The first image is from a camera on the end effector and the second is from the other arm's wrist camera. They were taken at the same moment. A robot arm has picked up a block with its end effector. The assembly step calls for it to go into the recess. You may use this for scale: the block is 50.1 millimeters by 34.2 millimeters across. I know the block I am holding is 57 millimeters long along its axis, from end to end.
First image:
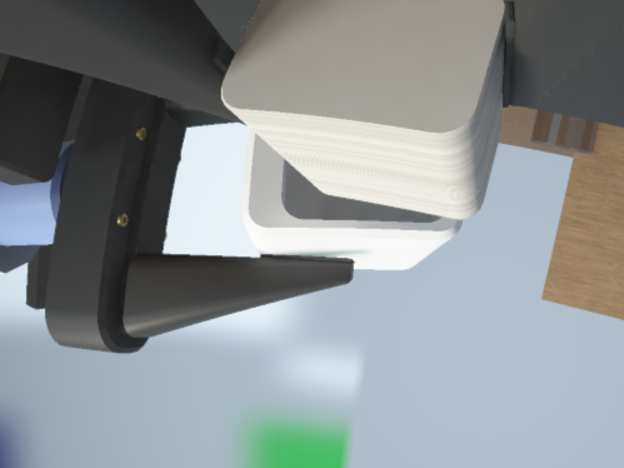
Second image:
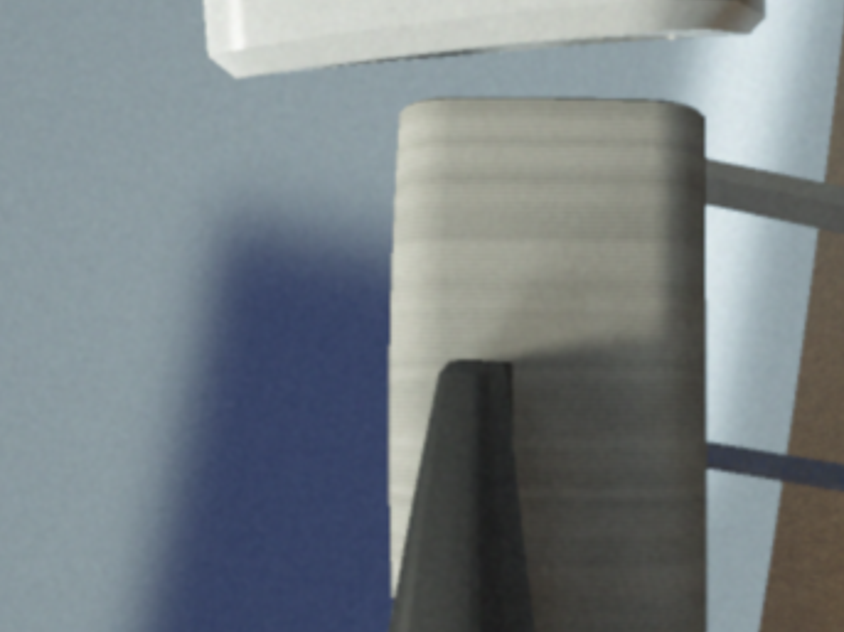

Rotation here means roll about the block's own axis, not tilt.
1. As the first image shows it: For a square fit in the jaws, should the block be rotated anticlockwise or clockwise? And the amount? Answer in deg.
14° anticlockwise
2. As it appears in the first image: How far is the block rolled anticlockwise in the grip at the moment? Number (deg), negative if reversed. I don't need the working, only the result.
-14
